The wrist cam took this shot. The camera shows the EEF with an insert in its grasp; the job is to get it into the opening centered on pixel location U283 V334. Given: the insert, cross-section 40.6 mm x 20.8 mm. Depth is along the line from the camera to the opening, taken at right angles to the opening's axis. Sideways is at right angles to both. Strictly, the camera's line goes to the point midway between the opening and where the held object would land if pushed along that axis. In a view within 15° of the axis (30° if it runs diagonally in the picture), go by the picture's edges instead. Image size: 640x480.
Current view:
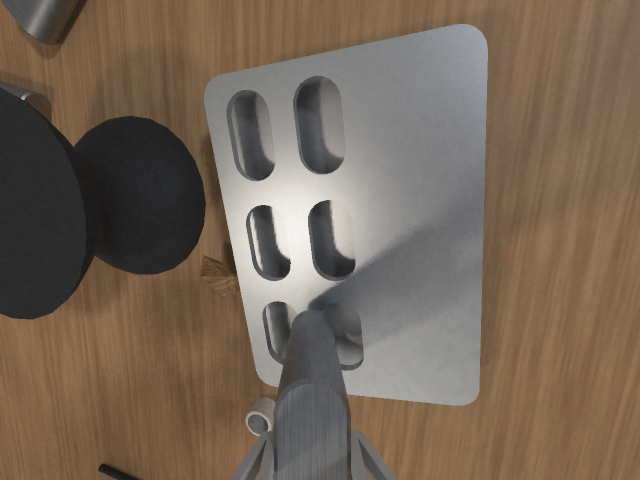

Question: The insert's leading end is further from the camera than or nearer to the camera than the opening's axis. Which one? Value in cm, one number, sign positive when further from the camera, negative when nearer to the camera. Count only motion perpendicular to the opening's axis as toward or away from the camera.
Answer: -1.17

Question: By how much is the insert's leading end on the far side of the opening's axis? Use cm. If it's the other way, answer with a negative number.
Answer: -1.17

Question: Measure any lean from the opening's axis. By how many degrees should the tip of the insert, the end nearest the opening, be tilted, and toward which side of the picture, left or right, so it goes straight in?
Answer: 6.8° to the right

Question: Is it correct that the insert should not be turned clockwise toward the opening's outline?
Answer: Yes

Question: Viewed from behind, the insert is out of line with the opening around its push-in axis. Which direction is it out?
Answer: Clockwise

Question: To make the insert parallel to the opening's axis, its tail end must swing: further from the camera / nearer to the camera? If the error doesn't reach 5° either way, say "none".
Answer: further

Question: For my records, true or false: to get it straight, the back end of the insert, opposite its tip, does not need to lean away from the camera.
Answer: False

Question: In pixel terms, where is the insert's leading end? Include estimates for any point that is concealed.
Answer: (311, 348)

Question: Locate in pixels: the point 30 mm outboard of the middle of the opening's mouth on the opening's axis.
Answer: (261, 369)

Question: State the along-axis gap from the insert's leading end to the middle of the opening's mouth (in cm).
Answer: 1.22

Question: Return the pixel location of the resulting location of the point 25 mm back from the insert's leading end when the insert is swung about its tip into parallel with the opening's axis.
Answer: (296, 382)

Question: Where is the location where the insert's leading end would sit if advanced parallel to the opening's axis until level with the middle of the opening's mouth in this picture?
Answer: (317, 335)
